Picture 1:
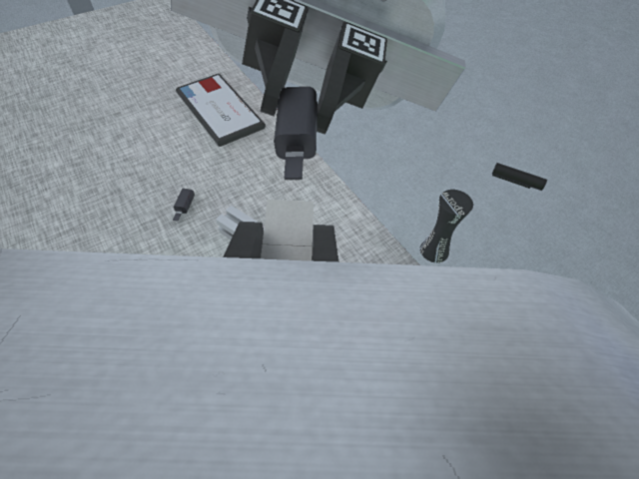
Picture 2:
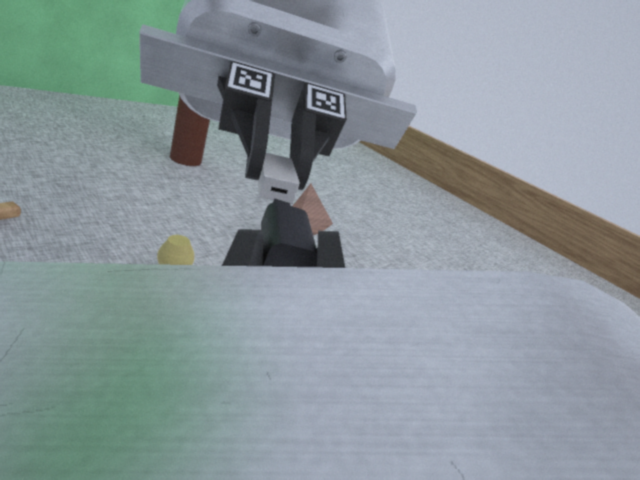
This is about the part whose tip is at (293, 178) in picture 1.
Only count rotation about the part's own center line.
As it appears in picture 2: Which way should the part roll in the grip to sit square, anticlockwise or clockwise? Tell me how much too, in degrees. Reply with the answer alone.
Anticlockwise, 20°
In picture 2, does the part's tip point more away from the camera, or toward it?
Away
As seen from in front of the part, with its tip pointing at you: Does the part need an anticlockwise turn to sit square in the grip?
No
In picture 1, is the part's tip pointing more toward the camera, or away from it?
Toward
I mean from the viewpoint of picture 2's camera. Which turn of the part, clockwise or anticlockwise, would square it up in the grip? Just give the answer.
Anticlockwise
